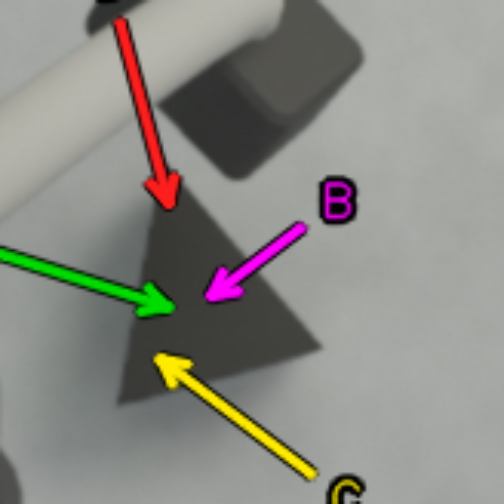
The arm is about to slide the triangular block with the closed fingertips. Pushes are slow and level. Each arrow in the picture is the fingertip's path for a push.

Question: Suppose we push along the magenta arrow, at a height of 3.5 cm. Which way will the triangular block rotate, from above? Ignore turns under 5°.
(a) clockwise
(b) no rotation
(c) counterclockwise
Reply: b
